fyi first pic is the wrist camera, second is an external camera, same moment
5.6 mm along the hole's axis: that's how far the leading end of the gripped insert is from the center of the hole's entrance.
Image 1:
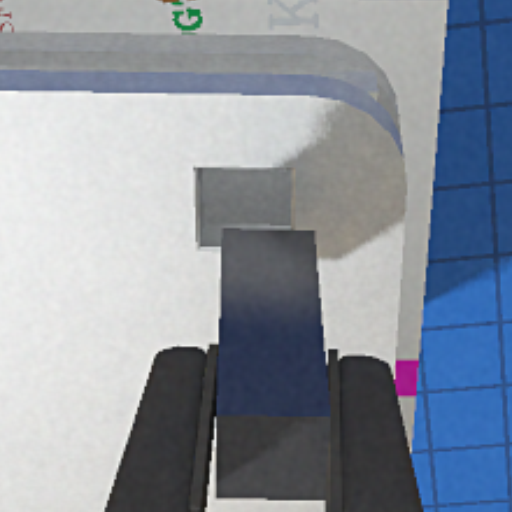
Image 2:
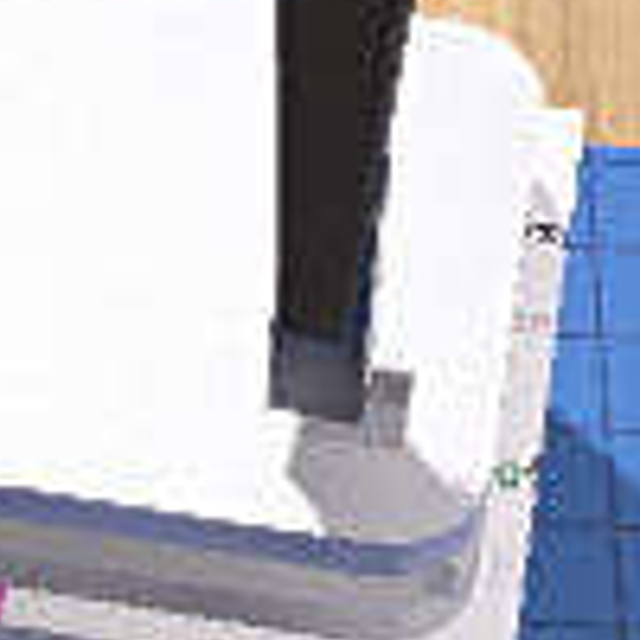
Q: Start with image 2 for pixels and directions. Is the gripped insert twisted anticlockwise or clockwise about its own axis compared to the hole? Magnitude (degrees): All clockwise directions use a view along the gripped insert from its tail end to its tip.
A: clockwise, 2 deg

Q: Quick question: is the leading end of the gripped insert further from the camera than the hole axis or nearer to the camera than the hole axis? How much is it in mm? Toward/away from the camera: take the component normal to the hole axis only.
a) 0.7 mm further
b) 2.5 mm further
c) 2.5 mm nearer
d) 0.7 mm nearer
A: c

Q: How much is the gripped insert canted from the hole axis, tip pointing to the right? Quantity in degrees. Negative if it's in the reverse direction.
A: 0

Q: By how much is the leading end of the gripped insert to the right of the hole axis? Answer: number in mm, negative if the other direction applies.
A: -4.1

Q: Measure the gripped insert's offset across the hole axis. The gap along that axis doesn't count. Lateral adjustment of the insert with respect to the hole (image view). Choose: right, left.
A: Right
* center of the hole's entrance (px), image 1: (245, 210)
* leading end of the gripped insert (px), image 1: (266, 267)
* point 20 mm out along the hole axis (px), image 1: (235, 314)
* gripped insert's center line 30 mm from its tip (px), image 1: (271, 452)
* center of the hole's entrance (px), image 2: (357, 402)
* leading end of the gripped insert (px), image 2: (320, 379)
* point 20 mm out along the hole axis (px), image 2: (371, 271)
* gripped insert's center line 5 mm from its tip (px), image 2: (323, 348)
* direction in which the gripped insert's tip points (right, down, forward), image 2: [-0.02, 0.78, 0.62]
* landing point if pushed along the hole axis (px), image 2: (317, 415)
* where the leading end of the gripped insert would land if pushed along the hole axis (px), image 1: (268, 240)

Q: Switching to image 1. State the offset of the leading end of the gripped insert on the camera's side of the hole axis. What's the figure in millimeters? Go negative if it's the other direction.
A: -3.8

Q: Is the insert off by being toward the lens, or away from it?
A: Away from the lens, 3.8 mm.
